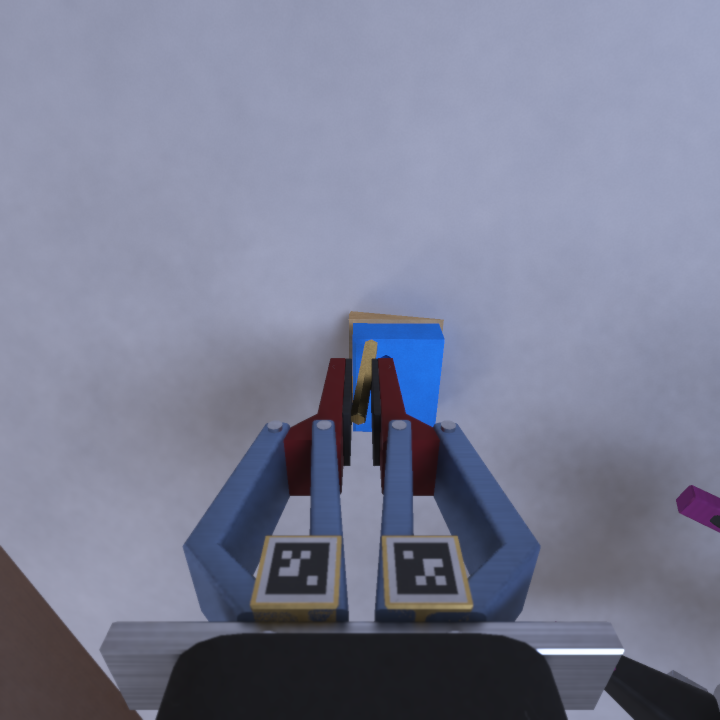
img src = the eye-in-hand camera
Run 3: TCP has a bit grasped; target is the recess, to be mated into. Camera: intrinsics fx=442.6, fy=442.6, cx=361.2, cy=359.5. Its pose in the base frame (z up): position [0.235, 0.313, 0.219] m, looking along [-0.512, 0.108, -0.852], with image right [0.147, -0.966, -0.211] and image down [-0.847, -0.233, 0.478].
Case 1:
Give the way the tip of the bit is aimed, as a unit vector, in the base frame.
[0.15, 0.11, -0.98]

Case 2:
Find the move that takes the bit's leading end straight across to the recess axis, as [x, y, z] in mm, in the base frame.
[-15.0, -9.8, -1.6]

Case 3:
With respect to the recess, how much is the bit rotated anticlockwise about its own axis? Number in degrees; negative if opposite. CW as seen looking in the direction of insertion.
0

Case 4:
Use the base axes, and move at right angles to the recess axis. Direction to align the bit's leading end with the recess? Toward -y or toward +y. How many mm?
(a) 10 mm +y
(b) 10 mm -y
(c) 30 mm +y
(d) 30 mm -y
b

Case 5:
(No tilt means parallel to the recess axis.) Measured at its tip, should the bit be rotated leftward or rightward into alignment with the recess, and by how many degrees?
Leftward, 8°

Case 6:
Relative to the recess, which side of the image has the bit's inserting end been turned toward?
Right

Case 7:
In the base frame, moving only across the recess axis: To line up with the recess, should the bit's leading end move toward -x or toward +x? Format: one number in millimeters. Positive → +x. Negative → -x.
-15

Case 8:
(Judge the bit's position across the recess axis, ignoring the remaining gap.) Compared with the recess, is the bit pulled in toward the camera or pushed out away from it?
Pulled in

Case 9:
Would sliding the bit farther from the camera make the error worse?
No

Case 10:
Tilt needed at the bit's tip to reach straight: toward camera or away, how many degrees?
Away, 9°

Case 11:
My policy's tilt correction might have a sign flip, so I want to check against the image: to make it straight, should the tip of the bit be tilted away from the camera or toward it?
The tip should be tilted away from the camera.

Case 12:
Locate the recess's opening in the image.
(385, 361)

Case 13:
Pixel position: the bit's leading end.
(371, 344)

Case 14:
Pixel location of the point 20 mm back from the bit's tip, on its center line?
(366, 372)

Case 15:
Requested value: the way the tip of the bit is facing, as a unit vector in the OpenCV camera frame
[0.13, -0.62, 0.77]

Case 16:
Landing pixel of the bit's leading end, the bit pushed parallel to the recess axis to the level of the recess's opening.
(370, 331)

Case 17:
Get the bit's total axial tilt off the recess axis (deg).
12
